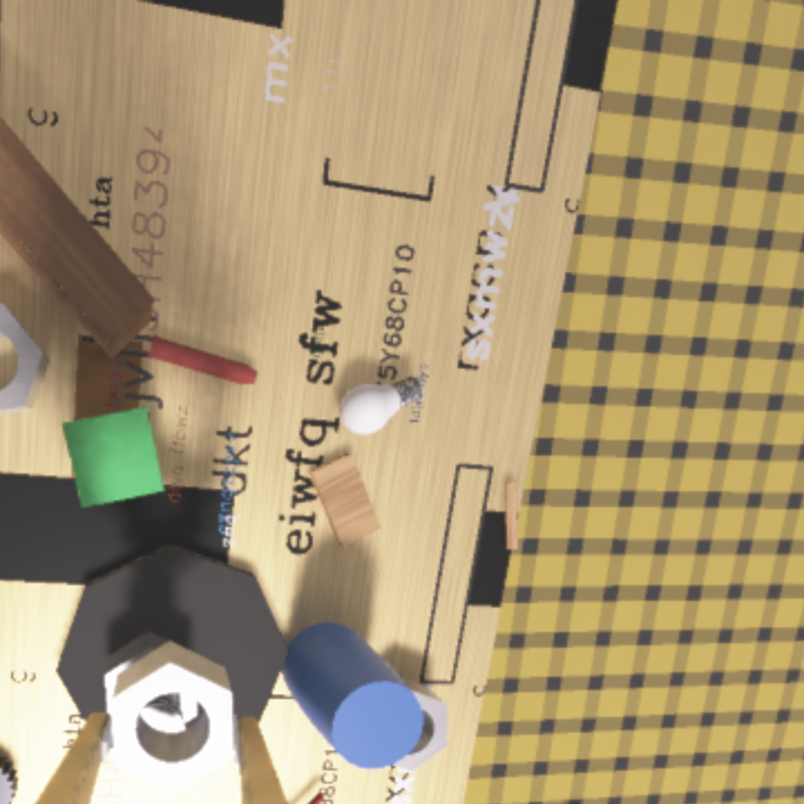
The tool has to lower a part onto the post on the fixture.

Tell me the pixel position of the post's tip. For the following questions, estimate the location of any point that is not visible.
(155, 732)
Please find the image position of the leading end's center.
(172, 699)
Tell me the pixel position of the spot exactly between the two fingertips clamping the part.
(173, 721)
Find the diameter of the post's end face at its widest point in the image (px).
57
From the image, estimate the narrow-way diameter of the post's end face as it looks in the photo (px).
51
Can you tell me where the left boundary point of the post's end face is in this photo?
(127, 736)
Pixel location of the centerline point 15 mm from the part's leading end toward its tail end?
(172, 720)
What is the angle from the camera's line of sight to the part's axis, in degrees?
26
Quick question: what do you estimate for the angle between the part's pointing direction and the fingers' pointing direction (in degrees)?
7
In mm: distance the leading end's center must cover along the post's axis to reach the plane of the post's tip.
9.2 mm
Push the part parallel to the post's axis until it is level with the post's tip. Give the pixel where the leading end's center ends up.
(170, 688)
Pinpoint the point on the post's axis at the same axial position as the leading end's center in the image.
(156, 745)
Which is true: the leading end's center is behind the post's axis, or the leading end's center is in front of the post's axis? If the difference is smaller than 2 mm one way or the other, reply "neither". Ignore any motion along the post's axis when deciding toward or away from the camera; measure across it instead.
In front
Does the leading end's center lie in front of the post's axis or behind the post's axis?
In front
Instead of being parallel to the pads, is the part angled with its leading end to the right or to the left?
Left
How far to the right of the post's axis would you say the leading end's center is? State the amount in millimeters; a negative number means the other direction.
7.7
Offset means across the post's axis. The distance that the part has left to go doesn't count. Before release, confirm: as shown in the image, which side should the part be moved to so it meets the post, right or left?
Left
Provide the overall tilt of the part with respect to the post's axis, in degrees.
4
